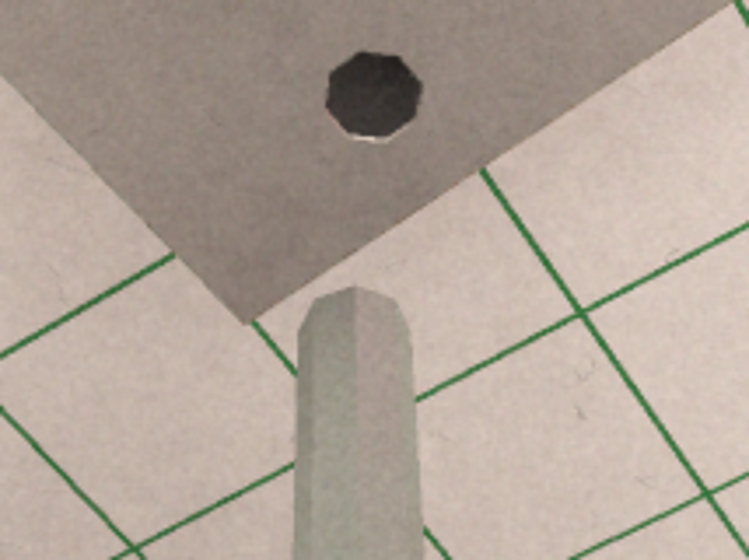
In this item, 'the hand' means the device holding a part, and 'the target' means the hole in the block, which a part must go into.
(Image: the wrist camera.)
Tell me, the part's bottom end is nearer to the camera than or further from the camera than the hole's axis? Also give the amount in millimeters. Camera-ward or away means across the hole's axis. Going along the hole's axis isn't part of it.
1 mm further
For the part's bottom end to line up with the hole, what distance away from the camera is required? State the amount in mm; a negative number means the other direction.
-1
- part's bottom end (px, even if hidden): (354, 329)
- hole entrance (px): (373, 97)
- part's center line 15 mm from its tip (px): (356, 436)
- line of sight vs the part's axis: 34°
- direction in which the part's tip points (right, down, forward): [-0.01, -0.61, 0.79]
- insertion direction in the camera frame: [-0.01, -0.61, 0.79]
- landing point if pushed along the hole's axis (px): (349, 110)
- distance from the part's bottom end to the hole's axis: 3 mm
